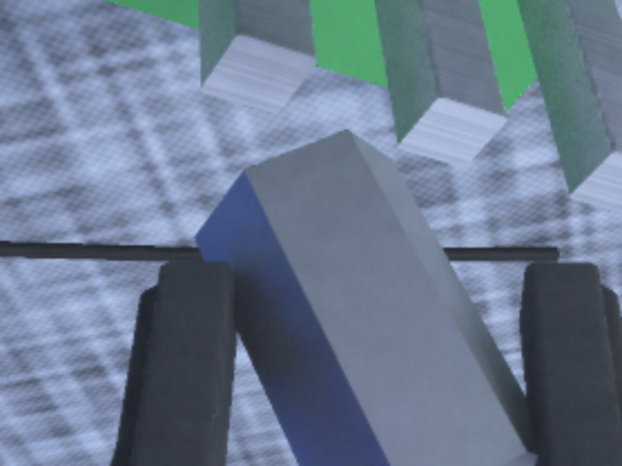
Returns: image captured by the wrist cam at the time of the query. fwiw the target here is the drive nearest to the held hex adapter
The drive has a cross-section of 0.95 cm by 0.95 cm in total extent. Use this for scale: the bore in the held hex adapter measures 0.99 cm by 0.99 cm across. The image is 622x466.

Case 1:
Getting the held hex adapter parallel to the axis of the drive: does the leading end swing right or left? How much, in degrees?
Right, 20°

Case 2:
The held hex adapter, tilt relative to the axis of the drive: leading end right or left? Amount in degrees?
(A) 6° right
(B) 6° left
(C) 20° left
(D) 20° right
C

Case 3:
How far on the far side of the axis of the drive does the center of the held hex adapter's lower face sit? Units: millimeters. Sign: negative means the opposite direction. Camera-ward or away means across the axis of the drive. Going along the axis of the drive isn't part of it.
3

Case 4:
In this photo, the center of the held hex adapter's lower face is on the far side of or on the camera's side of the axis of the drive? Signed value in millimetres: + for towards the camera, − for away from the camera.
-3

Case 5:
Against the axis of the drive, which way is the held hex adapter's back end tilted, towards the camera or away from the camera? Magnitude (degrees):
Away, 11°

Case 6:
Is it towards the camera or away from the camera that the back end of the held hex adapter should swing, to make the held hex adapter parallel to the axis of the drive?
Towards

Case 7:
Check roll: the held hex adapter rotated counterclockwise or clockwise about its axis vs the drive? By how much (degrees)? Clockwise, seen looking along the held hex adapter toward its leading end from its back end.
Counterclockwise, 29°

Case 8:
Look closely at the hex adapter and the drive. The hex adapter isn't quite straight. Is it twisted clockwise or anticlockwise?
anticlockwise

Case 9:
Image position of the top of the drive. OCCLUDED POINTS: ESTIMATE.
[258, 75]

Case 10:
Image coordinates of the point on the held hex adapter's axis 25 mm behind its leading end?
[406, 415]

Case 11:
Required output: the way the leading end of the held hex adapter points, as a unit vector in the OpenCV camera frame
[-0.44, -0.75, 0.49]

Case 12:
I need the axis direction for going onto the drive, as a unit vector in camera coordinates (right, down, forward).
[-0.12, -0.71, 0.69]

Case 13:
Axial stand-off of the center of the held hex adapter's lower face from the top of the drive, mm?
14 mm

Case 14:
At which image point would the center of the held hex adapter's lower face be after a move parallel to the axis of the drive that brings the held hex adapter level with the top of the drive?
[284, 91]
